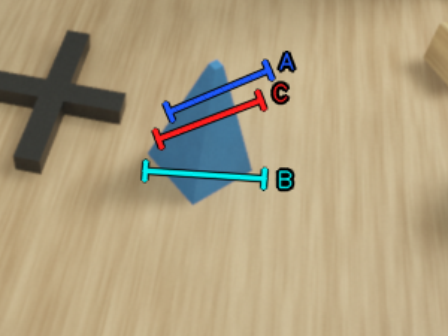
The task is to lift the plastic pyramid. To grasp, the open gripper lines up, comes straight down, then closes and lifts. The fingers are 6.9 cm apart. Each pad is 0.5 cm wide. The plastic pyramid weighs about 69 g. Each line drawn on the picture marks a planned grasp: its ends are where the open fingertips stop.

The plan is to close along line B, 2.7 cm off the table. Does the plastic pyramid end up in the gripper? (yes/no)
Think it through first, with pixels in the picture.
Open fingertips: [145, 170] and [264, 178]
Way in: clear.
Between the pads: nothing. They close 0.4 cm to the side of it.
Answer: no
